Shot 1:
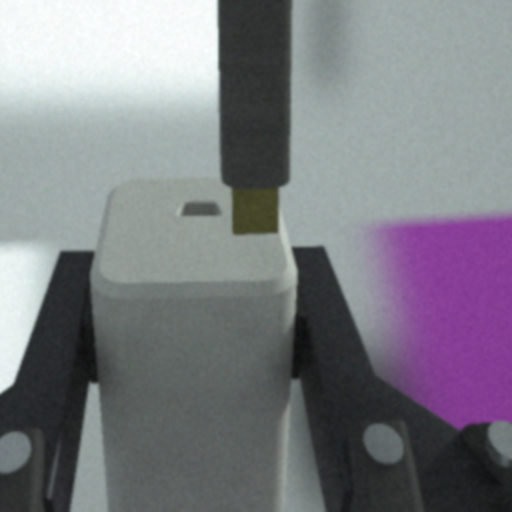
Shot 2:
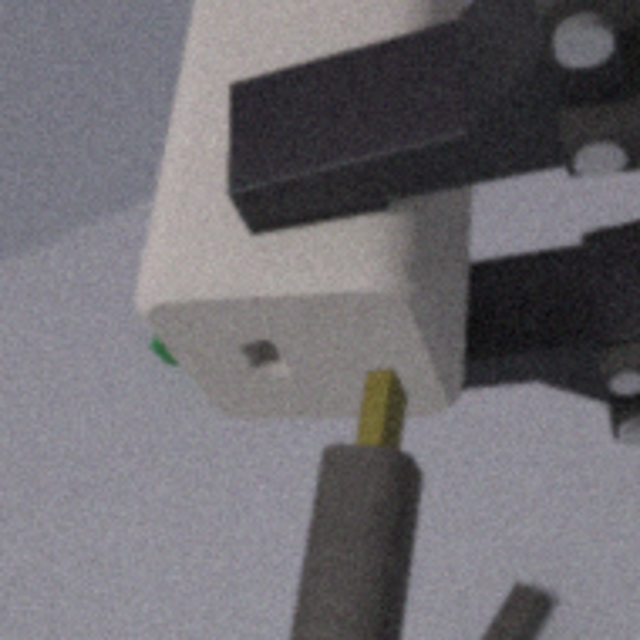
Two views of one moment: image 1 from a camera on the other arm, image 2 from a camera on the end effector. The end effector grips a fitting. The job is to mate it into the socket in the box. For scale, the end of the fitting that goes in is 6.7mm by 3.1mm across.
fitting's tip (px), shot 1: [254, 228]
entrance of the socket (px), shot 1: [199, 208]
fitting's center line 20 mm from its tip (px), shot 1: [254, 97]
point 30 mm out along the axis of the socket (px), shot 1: [198, 44]
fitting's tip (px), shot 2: [386, 381]
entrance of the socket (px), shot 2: [263, 358]
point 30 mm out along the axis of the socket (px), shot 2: [225, 626]
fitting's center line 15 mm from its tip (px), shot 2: [363, 526]
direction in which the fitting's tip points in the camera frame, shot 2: [0.18, -0.89, 0.42]
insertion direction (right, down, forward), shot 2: [0.12, -0.88, 0.46]
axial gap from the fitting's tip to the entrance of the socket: 7 mm
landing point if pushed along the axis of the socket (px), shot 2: [391, 317]
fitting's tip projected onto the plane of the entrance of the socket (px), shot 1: [253, 270]
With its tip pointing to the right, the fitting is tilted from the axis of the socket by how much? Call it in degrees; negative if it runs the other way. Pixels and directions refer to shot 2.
3
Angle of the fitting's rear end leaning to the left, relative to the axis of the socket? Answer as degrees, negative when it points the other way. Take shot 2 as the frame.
3
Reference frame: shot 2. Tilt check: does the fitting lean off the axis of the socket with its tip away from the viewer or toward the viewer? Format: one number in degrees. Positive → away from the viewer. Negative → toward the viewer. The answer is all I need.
-2
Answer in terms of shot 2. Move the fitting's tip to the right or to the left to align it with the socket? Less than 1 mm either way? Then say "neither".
left
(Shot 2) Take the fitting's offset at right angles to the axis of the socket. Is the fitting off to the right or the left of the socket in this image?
The right
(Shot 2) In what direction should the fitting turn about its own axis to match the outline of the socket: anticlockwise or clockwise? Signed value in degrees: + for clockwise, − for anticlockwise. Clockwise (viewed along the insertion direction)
0
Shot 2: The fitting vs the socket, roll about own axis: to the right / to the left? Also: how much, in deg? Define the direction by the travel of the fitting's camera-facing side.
0°
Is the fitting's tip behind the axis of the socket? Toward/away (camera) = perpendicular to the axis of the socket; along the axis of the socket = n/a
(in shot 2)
no
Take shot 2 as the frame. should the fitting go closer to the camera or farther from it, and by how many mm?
farther from the camera, 12 mm
